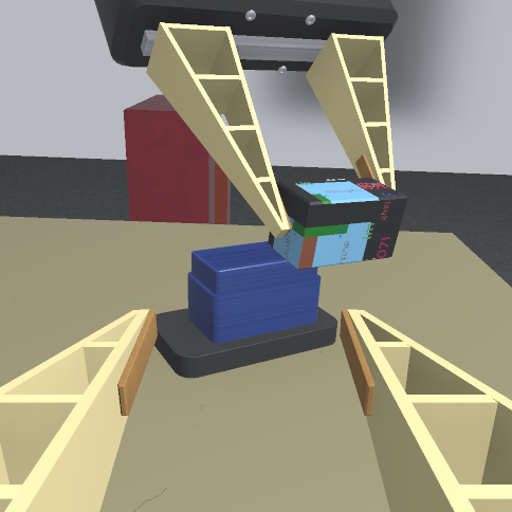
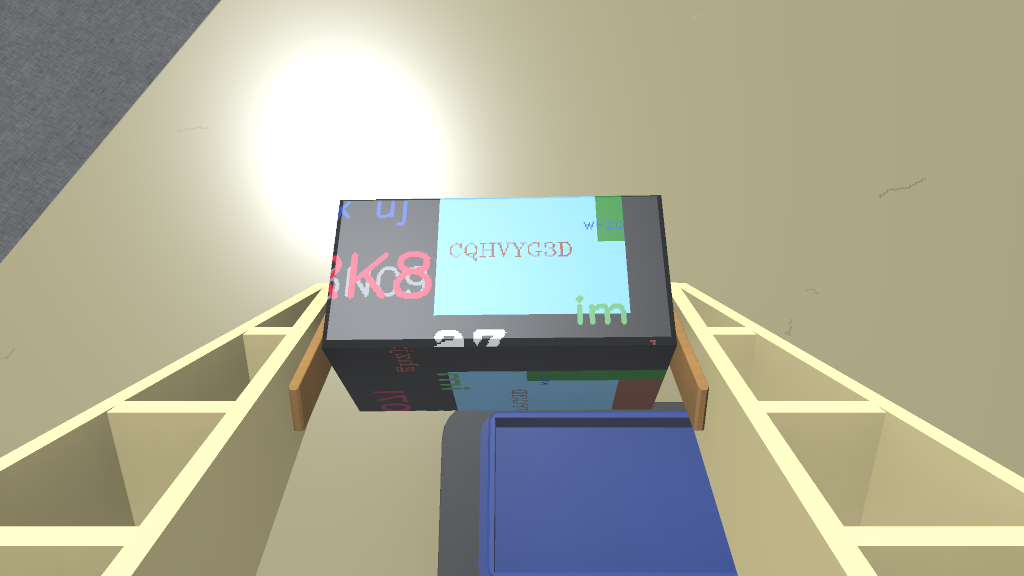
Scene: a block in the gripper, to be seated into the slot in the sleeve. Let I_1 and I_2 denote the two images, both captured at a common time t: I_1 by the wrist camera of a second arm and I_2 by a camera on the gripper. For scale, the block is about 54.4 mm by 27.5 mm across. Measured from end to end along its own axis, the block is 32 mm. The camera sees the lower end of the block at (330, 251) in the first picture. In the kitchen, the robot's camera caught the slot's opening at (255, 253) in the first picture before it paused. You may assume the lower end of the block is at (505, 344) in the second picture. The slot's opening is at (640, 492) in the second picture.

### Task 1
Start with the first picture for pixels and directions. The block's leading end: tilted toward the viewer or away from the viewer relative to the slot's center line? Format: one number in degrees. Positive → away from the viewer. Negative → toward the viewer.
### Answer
5

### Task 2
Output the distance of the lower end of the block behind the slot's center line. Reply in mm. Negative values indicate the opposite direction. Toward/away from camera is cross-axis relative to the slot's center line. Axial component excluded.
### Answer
-8.8

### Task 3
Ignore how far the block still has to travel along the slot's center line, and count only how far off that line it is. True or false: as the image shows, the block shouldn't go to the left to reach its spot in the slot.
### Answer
False

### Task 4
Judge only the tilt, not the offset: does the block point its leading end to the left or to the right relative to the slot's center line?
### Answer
left

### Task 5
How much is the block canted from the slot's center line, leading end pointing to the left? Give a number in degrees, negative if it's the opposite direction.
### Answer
5
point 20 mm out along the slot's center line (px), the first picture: (257, 214)
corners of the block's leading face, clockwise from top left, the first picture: (270, 245), (357, 236), (388, 257), (298, 269)
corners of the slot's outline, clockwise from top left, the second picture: (495, 417), (777, 417), (796, 572), (493, 572)
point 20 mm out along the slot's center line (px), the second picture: (658, 479)
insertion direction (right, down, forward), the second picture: [0.00, 0.35, 0.94]
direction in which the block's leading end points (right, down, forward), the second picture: [0.03, 0.47, 0.88]
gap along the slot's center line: 6.2 mm
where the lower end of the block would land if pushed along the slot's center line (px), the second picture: (505, 353)
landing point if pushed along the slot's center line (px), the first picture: (328, 264)

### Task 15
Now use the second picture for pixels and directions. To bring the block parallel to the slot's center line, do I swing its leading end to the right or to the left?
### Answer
left

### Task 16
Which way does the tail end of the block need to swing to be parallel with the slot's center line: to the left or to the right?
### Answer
right
